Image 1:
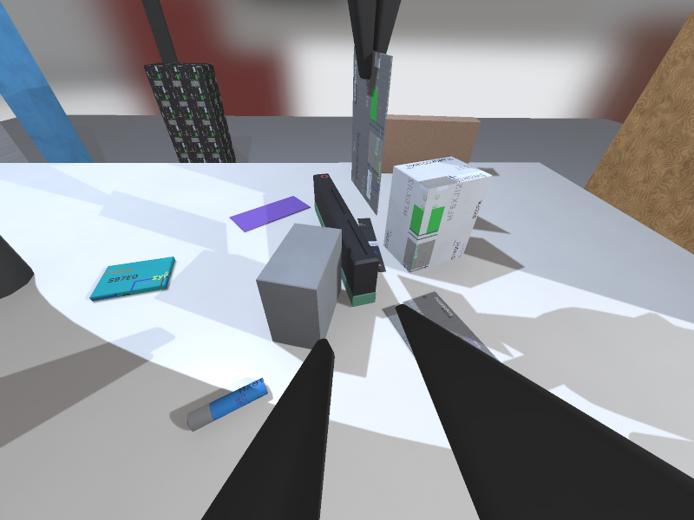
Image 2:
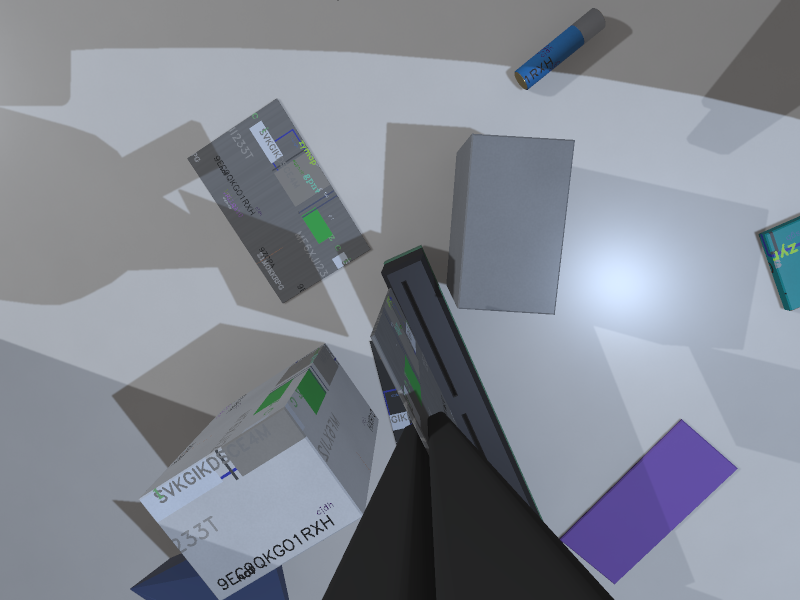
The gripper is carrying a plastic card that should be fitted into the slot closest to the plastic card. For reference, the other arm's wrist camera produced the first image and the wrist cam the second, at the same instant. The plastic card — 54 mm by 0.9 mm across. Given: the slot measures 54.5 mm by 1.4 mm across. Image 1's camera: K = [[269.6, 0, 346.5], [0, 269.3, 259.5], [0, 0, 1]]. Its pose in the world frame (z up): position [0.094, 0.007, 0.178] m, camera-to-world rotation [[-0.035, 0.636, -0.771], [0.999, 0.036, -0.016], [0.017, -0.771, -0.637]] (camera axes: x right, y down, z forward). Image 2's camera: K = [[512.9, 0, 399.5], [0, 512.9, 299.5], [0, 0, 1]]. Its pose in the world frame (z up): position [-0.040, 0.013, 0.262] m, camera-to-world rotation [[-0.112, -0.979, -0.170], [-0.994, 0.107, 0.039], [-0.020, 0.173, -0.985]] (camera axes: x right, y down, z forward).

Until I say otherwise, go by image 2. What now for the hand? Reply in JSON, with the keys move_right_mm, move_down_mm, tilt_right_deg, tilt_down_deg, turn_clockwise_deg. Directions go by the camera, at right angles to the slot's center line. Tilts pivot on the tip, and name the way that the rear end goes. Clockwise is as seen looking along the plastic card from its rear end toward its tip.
{"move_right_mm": 4.0, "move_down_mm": 3.5, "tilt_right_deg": 0, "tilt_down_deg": 3, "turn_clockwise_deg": 2}
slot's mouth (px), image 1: (356, 235)
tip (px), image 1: (363, 196)
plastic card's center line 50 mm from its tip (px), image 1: (366, 123)
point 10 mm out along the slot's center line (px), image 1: (356, 225)
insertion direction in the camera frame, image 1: [-0.02, 0.77, 0.64]
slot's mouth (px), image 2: (430, 340)
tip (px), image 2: (423, 357)
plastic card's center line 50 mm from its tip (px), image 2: (428, 402)
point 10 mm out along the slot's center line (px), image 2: (431, 346)
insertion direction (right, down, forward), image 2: [0.02, -0.17, 0.98]
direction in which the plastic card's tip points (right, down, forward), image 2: [0.02, -0.12, 0.99]
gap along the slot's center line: 38 mm
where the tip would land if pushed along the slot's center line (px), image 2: (420, 332)
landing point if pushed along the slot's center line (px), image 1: (360, 237)
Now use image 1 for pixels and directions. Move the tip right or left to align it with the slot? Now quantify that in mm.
left, 4 mm
